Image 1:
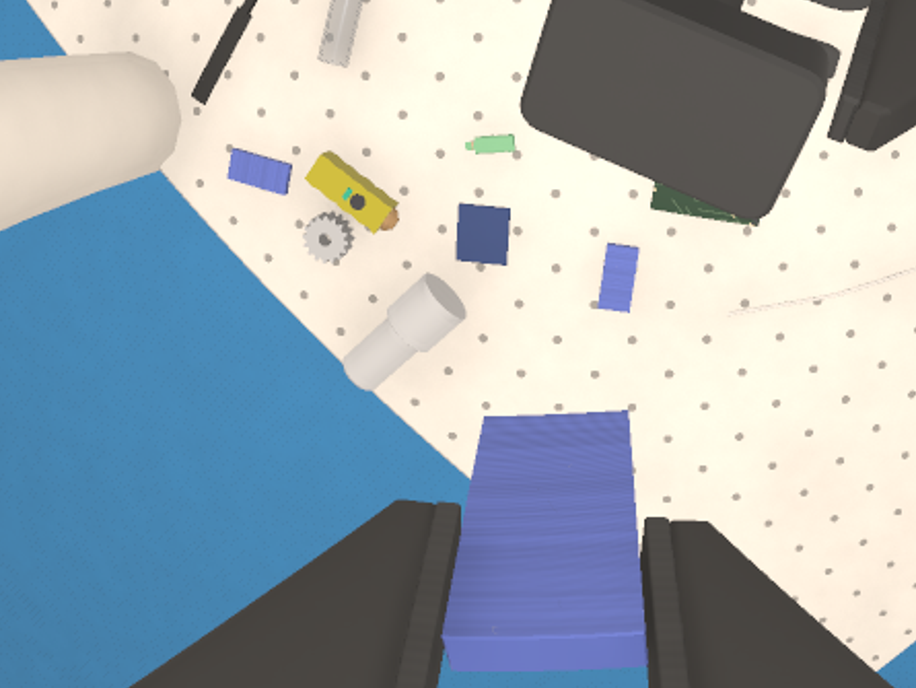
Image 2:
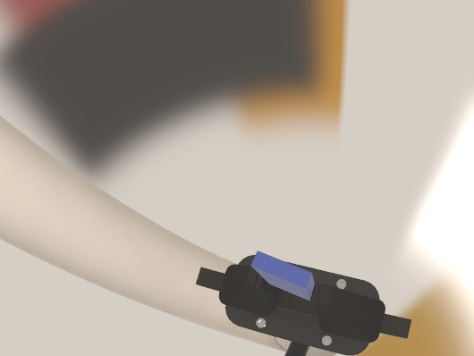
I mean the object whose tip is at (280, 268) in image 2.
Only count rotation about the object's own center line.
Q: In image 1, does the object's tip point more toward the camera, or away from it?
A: away

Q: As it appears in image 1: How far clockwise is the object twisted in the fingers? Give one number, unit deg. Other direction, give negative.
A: -8
